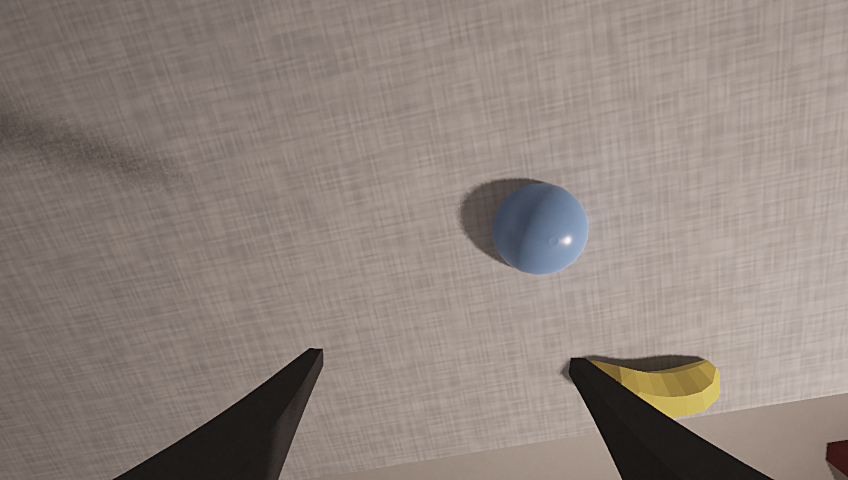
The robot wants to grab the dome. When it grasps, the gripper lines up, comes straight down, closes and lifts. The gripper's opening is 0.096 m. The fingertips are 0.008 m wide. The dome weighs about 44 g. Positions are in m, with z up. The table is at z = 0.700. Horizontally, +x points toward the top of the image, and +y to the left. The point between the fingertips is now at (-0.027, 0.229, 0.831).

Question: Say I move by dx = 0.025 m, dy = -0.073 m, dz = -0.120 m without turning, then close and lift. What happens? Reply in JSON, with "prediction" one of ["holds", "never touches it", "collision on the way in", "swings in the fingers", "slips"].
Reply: {"prediction": "holds"}

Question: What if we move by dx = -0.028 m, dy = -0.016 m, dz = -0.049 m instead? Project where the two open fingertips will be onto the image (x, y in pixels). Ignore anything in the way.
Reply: (381, 350) and (559, 356)

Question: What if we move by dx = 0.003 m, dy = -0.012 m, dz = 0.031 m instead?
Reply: (333, 405) and (646, 416)
